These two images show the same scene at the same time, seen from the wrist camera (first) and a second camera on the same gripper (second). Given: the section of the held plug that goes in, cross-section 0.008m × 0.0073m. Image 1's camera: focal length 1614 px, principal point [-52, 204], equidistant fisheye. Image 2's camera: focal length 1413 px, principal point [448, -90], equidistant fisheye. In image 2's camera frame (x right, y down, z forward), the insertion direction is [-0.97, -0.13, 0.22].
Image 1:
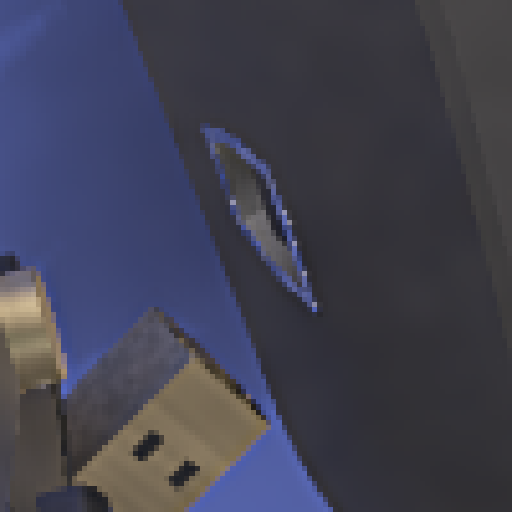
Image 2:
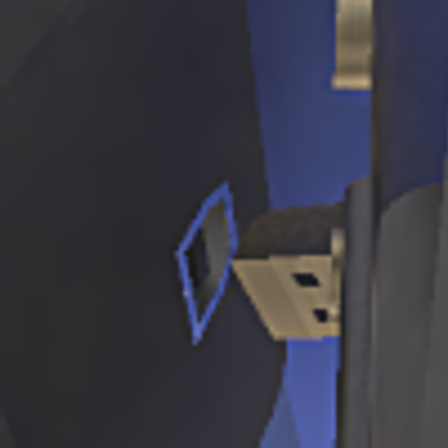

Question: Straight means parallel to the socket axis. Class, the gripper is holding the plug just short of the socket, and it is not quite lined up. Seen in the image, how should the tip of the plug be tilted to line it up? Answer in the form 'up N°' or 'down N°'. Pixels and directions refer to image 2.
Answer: up 13°
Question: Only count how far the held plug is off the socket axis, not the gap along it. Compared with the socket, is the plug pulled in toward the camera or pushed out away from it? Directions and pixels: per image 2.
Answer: Pulled in
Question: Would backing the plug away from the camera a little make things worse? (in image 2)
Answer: No
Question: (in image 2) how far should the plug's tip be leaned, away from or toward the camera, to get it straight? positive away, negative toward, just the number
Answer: -16°
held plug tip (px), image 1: [208, 358]
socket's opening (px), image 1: [256, 208]
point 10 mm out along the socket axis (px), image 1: [111, 287]
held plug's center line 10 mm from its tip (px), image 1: [89, 477]
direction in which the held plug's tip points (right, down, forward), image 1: [0.69, -0.72, -0.10]
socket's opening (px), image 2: [209, 255]
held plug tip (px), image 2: [267, 267]
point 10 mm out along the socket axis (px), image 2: [326, 279]
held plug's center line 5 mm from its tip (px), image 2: [324, 264]
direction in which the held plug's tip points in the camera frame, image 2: [-0.90, 0.18, 0.40]
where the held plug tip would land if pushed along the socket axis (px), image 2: [182, 249]
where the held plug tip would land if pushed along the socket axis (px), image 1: [310, 300]
